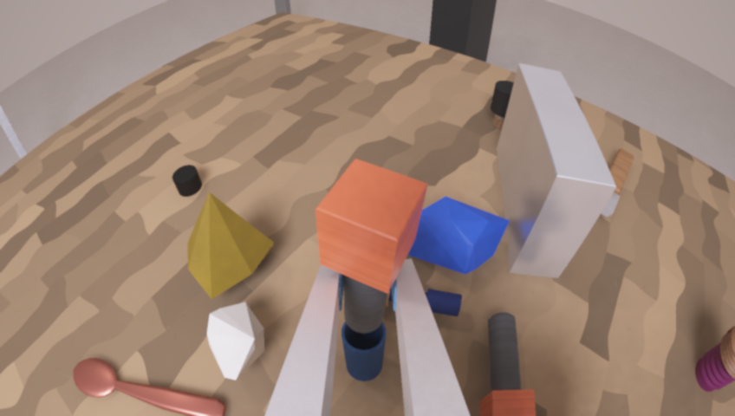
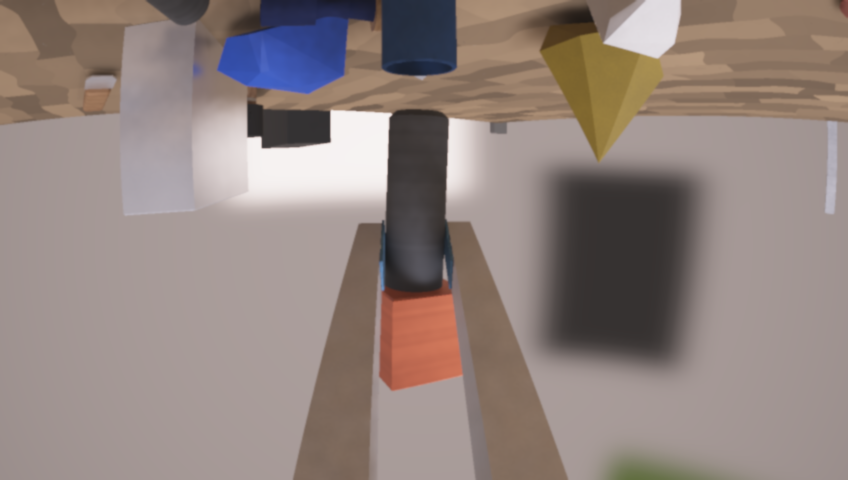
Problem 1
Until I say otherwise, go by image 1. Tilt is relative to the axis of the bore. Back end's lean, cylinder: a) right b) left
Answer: a

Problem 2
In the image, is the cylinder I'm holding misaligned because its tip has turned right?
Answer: No

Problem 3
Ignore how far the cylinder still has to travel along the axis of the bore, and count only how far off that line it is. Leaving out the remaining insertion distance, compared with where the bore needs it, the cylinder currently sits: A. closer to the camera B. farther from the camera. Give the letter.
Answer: B
